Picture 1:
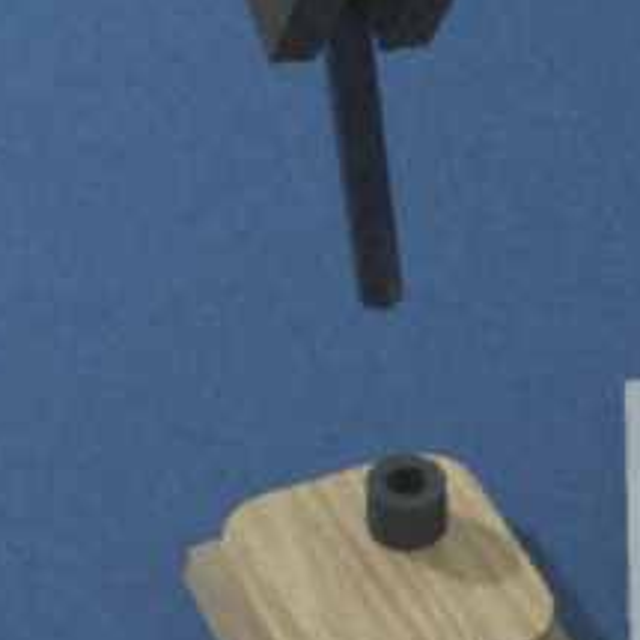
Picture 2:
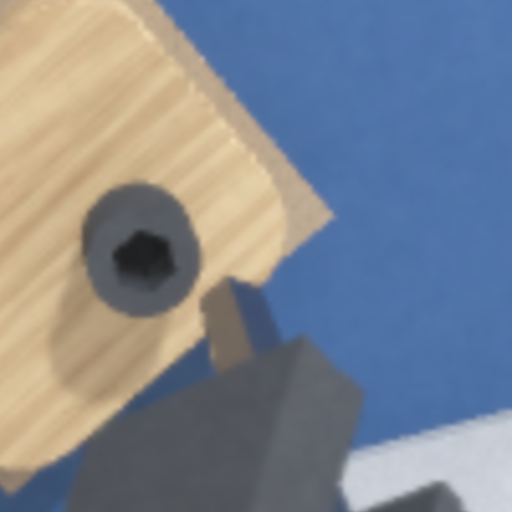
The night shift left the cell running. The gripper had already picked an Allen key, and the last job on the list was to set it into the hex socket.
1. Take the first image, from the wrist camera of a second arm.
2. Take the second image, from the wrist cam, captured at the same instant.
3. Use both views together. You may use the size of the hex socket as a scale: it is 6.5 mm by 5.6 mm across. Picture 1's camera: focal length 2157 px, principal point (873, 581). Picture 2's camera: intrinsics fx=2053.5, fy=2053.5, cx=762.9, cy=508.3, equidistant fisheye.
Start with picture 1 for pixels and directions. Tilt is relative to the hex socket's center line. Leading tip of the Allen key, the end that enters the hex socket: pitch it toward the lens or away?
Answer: Toward the lens

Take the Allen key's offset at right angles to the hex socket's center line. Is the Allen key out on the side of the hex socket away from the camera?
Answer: Yes

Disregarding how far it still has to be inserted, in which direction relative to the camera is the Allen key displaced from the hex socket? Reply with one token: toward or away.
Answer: away

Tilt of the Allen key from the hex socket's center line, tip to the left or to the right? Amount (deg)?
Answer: 4 degrees right
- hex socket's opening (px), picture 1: (406, 481)
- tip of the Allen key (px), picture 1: (381, 298)
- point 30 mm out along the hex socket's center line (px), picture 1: (402, 307)
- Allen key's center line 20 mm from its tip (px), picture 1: (364, 173)
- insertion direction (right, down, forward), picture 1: [-0.14, 0.70, 0.70]
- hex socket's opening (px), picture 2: (144, 262)
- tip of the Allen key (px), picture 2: (232, 309)
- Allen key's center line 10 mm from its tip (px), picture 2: (244, 343)
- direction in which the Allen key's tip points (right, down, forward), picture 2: [-0.33, -0.35, 0.88]
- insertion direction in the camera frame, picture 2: [-0.37, -0.41, 0.83]
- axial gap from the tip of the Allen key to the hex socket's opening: 27.0 mm
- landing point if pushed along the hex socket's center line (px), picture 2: (192, 216)
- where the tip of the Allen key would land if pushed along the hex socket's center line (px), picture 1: (386, 453)
